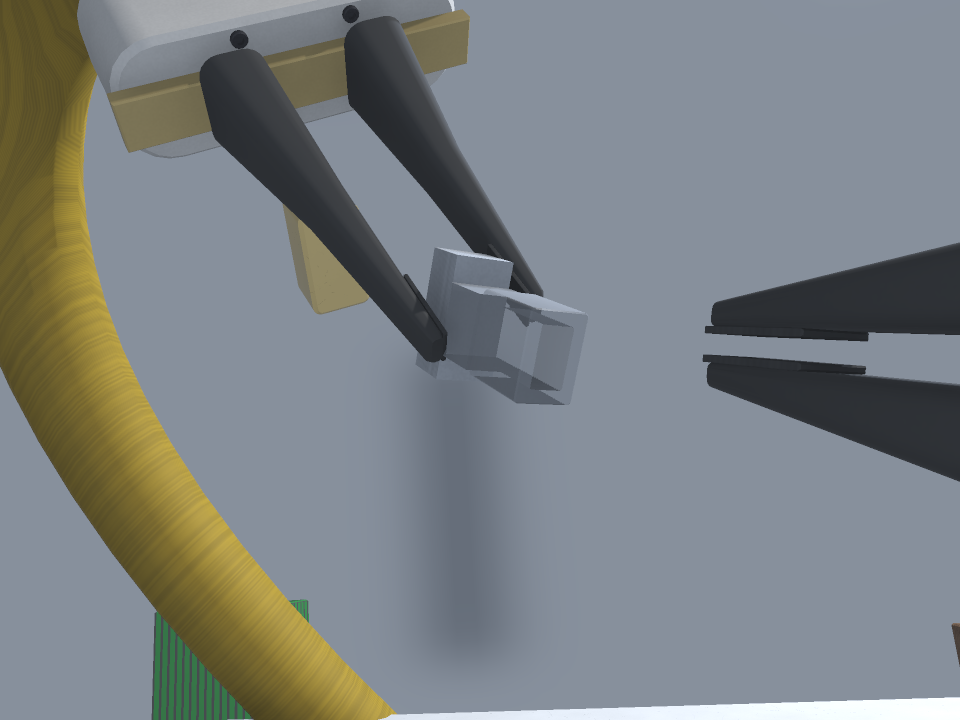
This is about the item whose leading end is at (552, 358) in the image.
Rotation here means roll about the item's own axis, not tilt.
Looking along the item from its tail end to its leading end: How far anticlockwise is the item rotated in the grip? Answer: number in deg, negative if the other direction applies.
25
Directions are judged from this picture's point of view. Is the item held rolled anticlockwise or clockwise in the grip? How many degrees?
25° clockwise
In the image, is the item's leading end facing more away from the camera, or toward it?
toward
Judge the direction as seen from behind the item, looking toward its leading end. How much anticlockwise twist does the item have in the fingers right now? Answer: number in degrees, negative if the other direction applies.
25
